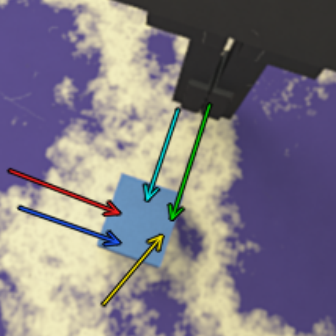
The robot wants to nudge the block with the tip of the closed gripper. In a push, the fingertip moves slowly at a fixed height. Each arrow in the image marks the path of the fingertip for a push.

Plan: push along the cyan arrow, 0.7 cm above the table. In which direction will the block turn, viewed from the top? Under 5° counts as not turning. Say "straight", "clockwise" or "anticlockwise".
straight
